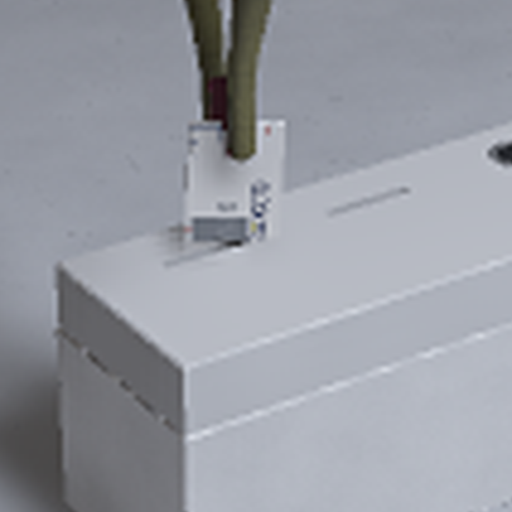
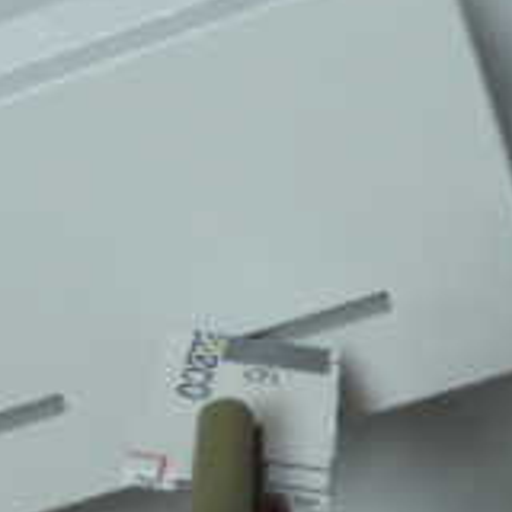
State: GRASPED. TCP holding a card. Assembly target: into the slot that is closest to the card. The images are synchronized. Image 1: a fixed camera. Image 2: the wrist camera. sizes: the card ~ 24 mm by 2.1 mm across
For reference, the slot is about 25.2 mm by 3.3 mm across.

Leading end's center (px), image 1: (231, 239)
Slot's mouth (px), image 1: (206, 252)
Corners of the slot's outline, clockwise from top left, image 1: (159, 263), (244, 236), (251, 241), (166, 268)
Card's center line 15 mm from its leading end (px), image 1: (234, 185)
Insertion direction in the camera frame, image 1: [0.03, 0.91, 0.42]
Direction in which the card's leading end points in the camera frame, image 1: [-0.03, 0.93, 0.37]
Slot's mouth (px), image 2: (304, 327)
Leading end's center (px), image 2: (254, 344)
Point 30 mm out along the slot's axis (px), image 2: (307, 450)
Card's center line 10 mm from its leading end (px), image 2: (246, 384)
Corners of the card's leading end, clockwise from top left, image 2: (170, 327), (340, 349), (338, 362), (169, 340)
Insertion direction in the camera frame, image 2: [0.02, -0.33, 0.94]
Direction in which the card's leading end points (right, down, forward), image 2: [0.09, -0.37, 0.93]
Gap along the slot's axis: 1.9 mm
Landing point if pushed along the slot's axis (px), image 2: (254, 338)
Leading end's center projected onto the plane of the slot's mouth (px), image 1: (232, 245)
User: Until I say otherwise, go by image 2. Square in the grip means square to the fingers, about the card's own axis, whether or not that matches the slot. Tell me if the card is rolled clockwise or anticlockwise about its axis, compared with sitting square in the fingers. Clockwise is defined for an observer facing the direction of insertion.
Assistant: Clockwise
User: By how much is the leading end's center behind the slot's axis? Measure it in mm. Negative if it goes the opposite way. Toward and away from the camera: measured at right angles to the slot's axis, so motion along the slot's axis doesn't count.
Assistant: 2.0
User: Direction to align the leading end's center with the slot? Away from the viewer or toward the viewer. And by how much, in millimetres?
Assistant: Toward, 2.0 mm
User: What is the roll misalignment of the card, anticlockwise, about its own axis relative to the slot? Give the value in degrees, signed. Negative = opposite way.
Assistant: -26
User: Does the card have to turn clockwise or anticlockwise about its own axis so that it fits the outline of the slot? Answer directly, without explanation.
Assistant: Anticlockwise
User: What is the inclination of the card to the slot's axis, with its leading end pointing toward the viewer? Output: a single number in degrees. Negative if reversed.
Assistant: 2
